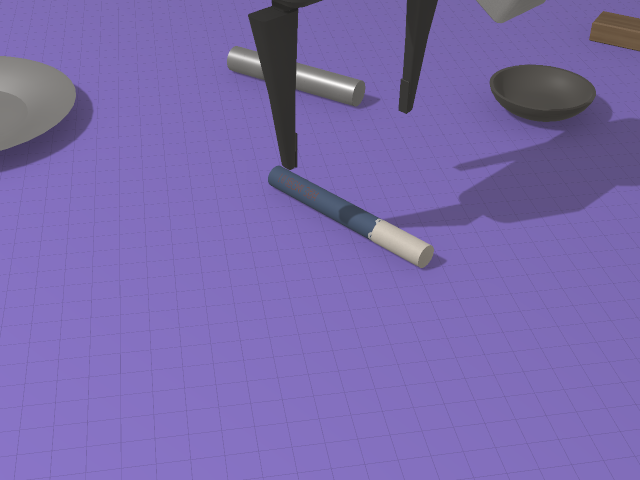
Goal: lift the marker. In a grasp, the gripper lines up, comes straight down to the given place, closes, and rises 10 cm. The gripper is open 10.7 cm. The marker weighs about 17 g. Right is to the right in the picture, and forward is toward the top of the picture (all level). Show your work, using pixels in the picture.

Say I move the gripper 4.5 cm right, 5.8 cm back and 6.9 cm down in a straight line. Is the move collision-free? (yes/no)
Path of the gripper's tip: (350, 137) to (416, 271)
Height above the table: 5.6 cm to -1.3 cm
After 8.3 cm, a finger hits the table at (353, 283).
Answer: no
